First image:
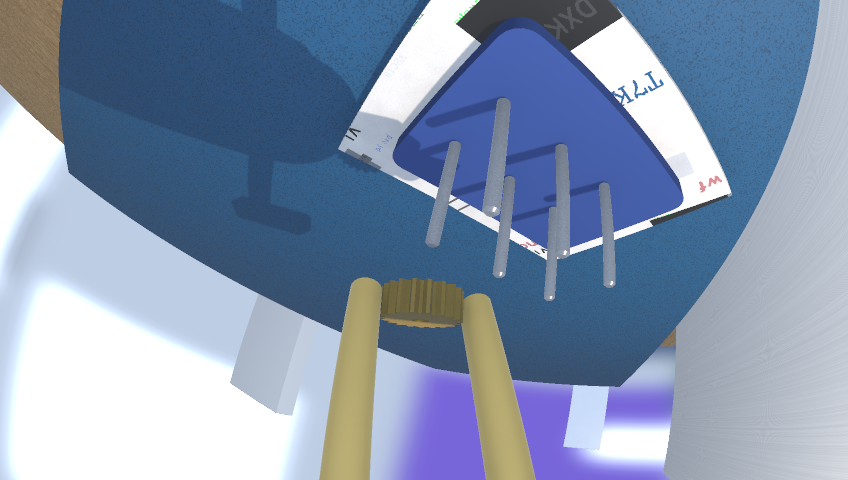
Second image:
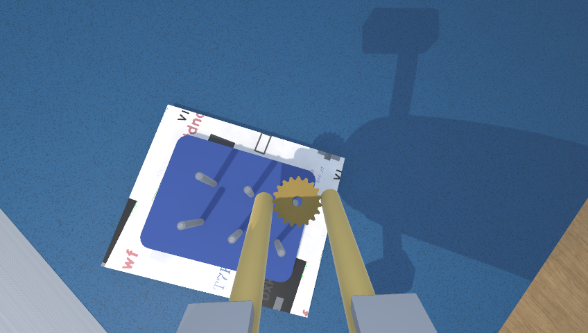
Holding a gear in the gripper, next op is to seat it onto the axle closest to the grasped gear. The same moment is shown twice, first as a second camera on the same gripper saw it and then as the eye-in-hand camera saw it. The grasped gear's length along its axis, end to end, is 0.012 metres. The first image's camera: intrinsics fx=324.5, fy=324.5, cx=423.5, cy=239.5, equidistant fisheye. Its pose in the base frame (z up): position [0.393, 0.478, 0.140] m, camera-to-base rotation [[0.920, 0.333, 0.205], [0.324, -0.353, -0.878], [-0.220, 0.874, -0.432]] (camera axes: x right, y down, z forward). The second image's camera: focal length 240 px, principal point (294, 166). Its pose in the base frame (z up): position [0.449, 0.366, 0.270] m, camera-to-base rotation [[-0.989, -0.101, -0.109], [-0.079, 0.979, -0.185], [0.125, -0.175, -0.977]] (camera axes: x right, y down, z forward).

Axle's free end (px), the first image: (431, 245)
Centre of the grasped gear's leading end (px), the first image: (422, 290)
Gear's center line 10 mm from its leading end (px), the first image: (421, 315)
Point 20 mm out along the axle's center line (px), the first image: (420, 290)
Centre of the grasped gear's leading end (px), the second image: (297, 201)
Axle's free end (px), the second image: (295, 203)
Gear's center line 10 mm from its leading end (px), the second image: (297, 201)
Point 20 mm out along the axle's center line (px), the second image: (298, 202)
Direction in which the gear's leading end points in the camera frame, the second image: [0.03, 0.17, 0.99]
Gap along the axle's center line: 19.8 mm
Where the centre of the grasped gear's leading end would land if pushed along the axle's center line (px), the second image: (293, 202)
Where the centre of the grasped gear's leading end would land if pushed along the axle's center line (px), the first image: (433, 246)
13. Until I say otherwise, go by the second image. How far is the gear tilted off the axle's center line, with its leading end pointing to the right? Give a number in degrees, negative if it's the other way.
9
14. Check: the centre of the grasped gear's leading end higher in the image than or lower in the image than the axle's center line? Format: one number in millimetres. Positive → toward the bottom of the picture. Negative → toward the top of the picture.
-0.5
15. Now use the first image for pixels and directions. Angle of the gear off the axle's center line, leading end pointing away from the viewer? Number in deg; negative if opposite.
-1
